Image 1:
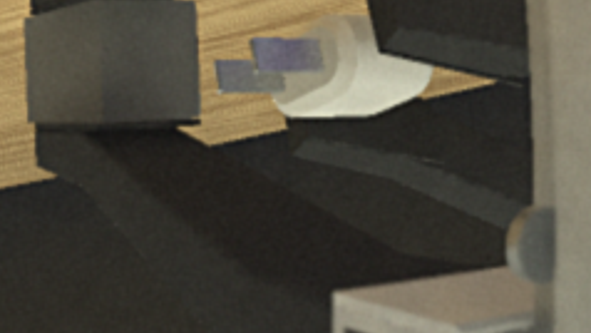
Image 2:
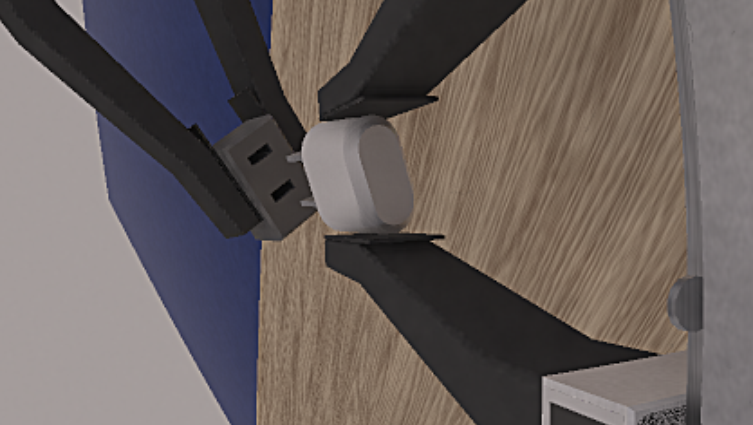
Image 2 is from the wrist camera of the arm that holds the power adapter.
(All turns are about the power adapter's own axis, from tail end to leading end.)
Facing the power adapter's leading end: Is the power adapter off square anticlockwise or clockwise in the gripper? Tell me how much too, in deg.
Clockwise, 18°

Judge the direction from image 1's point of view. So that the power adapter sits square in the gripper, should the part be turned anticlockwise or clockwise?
Anticlockwise
